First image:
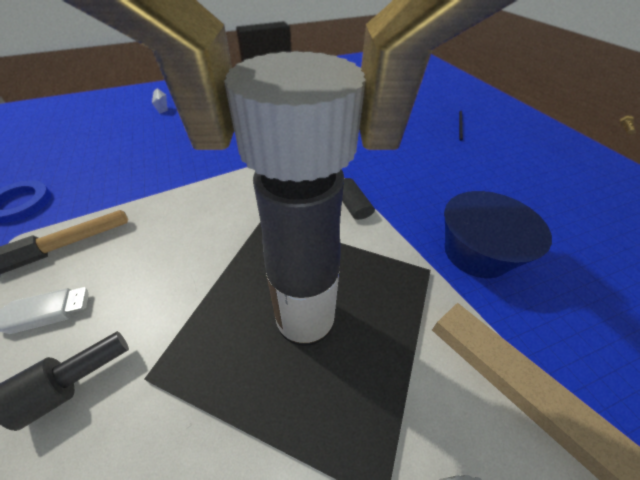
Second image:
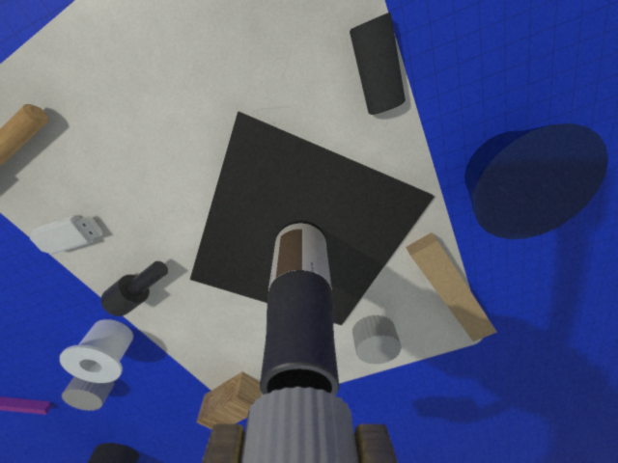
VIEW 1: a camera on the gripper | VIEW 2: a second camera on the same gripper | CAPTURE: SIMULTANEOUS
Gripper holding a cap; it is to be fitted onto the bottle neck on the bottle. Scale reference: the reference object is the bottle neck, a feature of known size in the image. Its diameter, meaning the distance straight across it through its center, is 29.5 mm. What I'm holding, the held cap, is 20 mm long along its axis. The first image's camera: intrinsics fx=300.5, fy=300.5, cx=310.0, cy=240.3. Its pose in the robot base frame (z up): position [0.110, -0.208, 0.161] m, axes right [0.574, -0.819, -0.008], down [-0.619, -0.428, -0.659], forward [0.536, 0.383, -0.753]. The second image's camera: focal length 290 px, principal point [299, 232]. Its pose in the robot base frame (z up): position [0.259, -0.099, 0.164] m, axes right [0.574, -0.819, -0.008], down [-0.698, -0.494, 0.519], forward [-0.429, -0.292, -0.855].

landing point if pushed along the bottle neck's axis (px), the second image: [299, 387]
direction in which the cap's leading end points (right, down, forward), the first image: [0.00, 0.66, 0.75]
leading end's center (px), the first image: [297, 145]
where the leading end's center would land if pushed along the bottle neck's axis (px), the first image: [299, 173]
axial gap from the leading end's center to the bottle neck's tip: 10.2 mm
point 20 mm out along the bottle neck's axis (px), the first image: [295, 114]

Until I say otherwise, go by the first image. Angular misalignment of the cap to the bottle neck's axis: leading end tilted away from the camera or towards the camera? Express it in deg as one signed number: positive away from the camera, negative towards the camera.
0
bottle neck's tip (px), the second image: [299, 388]
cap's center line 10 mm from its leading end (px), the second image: [299, 451]
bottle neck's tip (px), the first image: [298, 174]
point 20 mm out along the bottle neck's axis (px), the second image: [298, 451]
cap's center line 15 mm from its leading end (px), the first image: [296, 93]
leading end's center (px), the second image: [299, 417]

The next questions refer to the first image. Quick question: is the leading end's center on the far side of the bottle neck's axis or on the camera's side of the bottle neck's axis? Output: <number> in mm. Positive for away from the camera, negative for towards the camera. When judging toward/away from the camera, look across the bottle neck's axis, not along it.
0.6

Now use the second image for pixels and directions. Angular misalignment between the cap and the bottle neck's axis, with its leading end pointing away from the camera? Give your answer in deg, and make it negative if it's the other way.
0
